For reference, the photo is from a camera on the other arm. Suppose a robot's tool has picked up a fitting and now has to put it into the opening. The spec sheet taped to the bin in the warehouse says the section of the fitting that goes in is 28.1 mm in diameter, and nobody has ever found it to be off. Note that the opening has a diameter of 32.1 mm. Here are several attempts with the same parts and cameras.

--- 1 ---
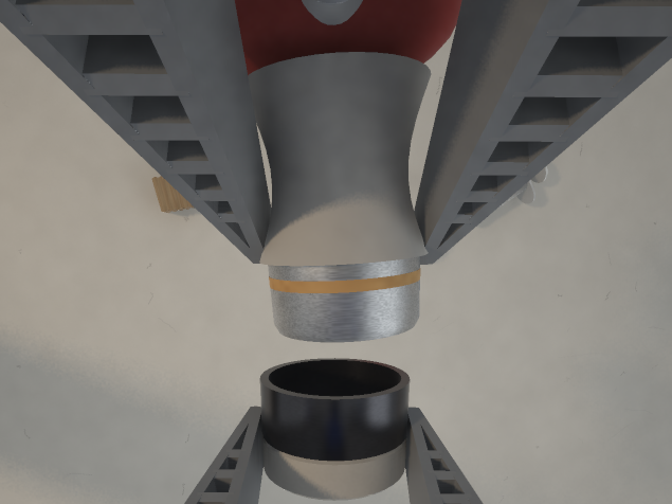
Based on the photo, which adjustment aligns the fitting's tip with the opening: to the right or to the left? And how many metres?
left, 0.002 m

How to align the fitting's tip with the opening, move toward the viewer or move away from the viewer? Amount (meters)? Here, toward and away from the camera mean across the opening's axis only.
away, 0.017 m

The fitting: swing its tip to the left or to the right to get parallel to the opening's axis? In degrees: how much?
left, 3 degrees

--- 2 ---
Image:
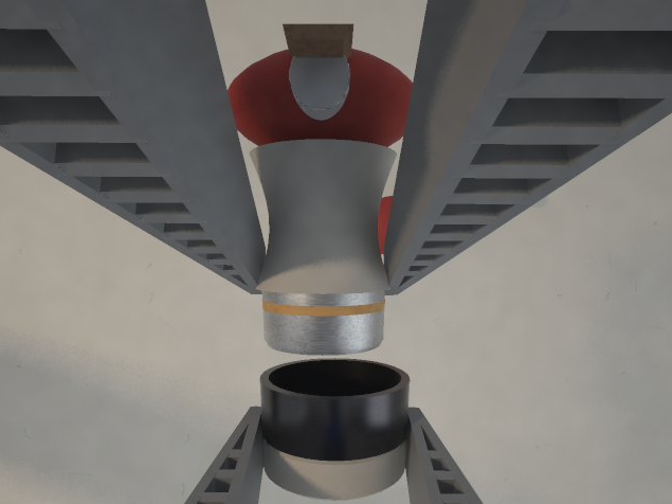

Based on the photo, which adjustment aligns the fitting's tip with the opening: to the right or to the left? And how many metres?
right, 0.003 m

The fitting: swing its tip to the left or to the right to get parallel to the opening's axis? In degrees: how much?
0 degrees

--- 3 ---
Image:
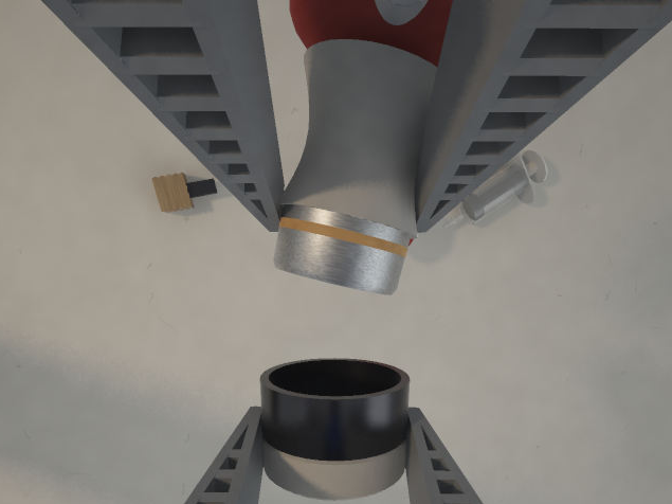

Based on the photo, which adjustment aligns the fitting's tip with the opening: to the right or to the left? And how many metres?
0.000 m

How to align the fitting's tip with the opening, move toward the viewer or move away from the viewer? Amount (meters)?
away, 0.002 m

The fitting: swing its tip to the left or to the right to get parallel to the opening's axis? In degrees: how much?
right, 13 degrees

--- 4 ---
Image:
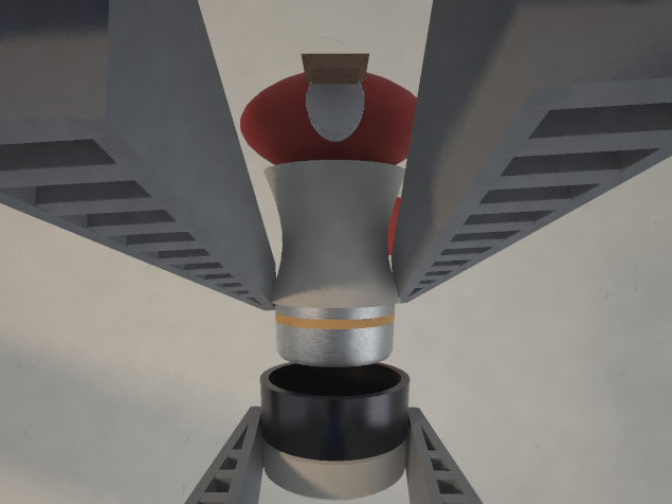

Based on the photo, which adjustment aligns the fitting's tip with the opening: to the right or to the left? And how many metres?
0.000 m

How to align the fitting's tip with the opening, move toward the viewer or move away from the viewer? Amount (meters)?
toward, 0.002 m

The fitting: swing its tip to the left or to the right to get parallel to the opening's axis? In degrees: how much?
0 degrees

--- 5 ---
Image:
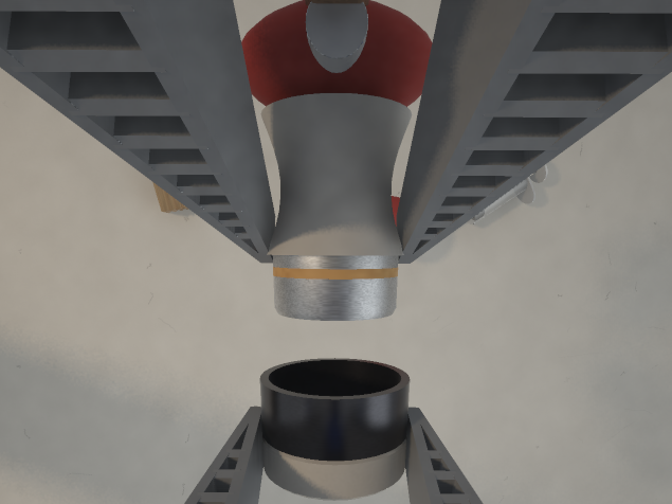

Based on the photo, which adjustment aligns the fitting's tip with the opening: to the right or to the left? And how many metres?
0.000 m

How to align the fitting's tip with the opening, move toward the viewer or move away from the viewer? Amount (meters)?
0.000 m

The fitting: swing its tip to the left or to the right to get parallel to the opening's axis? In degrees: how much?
0 degrees

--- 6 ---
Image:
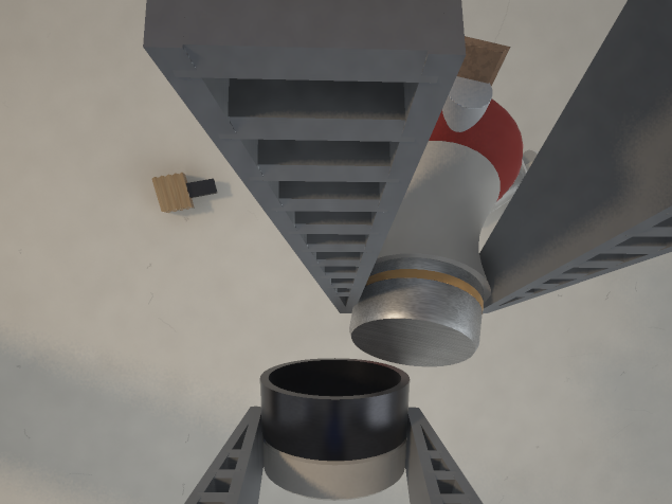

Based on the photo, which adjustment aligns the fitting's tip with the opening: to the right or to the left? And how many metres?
left, 0.017 m

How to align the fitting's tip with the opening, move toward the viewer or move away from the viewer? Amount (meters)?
away, 0.007 m

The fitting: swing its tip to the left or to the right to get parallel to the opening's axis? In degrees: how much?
right, 7 degrees

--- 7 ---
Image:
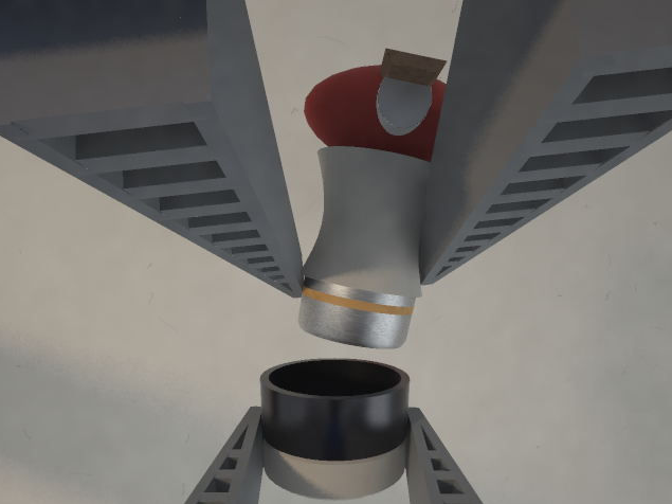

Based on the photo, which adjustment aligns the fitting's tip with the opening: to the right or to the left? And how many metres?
left, 0.004 m

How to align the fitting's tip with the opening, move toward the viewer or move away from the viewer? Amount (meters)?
toward, 0.009 m

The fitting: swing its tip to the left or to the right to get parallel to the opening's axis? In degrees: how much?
right, 10 degrees

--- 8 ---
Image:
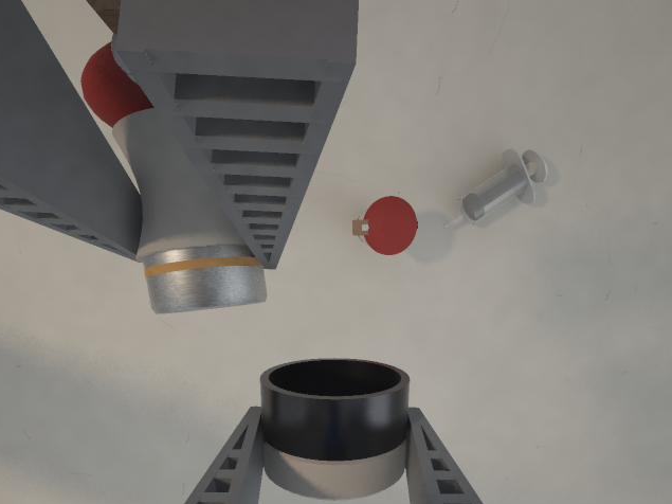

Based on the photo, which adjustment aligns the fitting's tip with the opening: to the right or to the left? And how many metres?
right, 0.029 m

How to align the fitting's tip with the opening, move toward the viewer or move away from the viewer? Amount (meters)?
toward, 0.012 m

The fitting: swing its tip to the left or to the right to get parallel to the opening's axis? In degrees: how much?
left, 6 degrees
